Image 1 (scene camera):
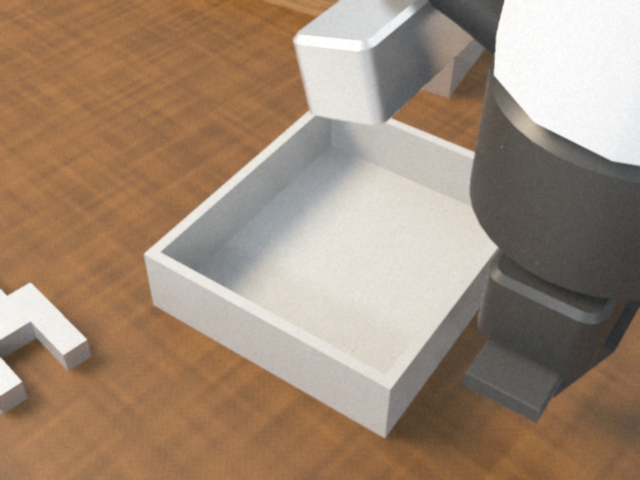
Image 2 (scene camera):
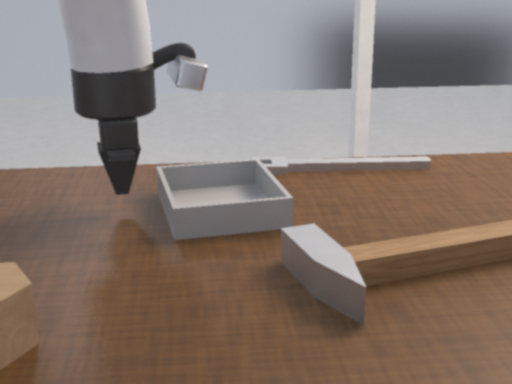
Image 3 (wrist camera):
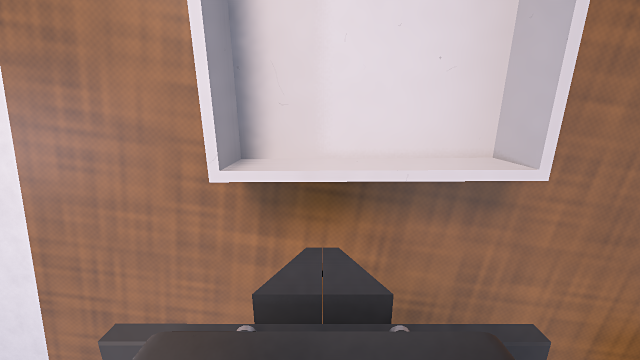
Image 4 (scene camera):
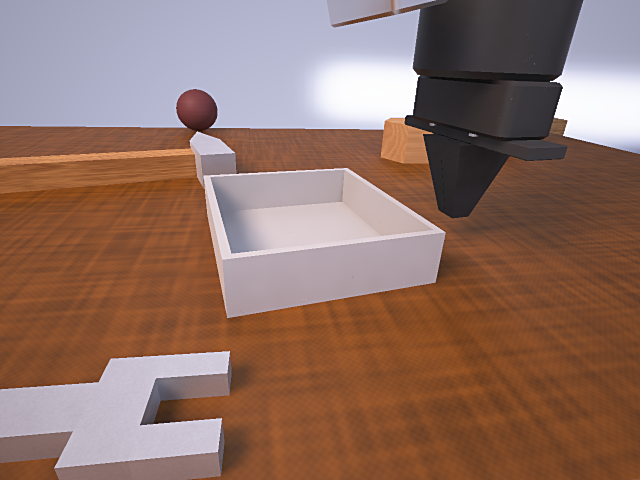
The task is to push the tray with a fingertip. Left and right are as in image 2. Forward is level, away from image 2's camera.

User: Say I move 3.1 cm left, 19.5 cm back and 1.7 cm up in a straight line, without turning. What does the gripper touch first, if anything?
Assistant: The hexagonal wooden block
